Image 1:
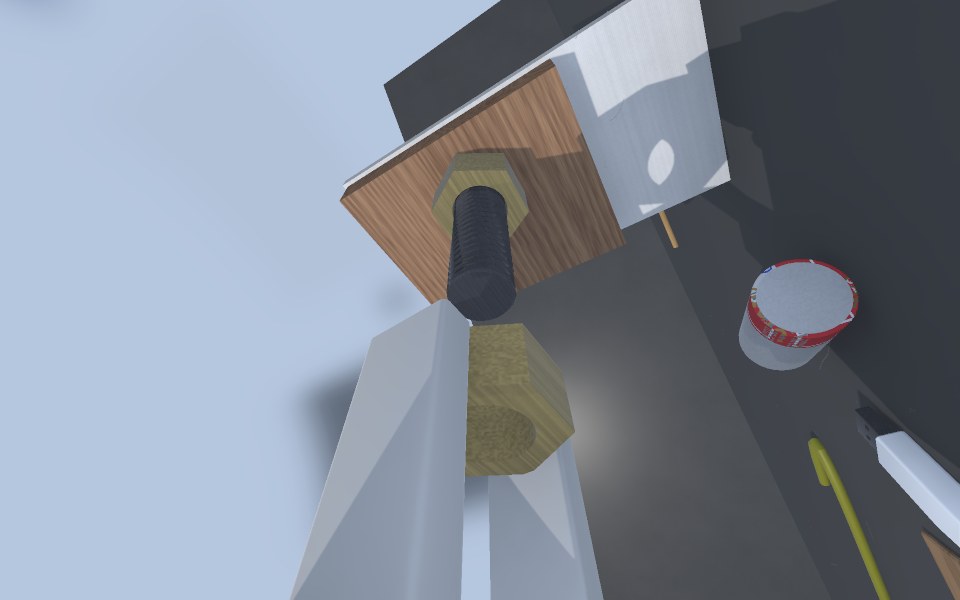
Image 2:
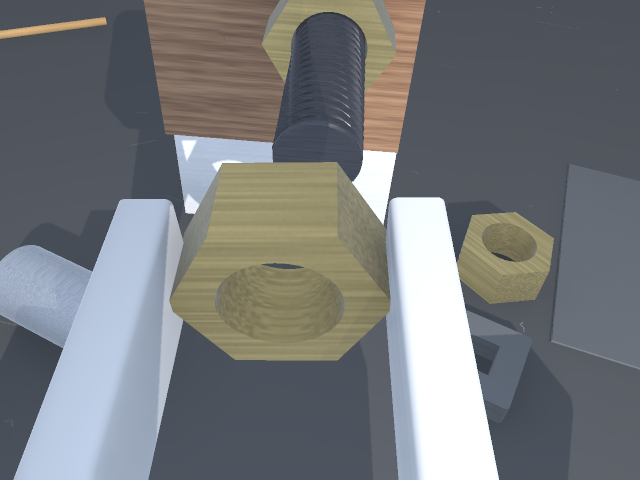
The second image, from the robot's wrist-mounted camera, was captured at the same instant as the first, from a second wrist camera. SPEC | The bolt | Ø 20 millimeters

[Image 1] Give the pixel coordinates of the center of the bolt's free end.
x=481, y=297

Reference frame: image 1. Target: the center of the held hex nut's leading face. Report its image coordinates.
x=485, y=374

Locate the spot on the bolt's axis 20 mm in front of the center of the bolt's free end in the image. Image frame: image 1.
x=481, y=351

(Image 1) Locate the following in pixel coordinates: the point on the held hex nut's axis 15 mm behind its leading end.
x=485, y=427

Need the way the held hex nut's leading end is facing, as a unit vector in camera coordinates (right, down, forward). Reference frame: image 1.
[0.00, -0.61, 0.79]

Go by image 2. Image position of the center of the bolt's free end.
x=317, y=161

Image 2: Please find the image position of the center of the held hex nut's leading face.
x=286, y=231

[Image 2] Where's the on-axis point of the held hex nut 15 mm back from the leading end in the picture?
x=280, y=296

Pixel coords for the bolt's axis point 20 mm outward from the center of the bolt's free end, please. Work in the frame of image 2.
x=310, y=226

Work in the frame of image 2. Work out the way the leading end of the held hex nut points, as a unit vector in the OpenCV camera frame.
[0.02, -0.72, 0.69]

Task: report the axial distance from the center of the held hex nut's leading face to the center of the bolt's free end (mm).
23 mm

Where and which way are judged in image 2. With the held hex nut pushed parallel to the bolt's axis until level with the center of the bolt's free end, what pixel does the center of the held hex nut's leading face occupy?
x=297, y=153

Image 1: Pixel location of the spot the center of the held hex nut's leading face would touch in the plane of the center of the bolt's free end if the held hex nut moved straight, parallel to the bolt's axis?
x=483, y=309

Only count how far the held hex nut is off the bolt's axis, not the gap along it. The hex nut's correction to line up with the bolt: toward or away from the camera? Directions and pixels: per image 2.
Away

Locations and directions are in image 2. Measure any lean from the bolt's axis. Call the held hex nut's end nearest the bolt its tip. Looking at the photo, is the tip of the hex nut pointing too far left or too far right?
It's pointing too far left.

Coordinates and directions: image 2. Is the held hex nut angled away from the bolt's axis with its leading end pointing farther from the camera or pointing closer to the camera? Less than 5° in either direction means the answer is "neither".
neither
